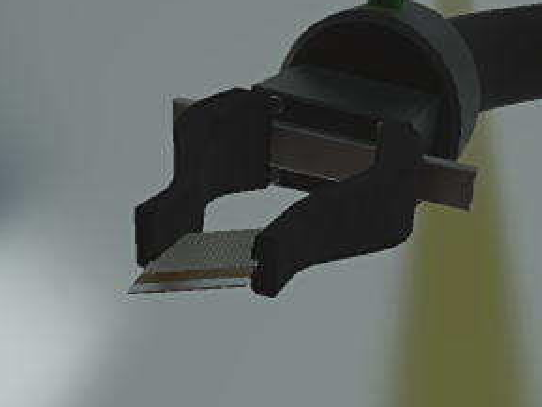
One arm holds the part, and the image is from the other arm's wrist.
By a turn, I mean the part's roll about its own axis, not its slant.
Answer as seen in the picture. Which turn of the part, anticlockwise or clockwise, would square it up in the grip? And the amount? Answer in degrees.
14° clockwise
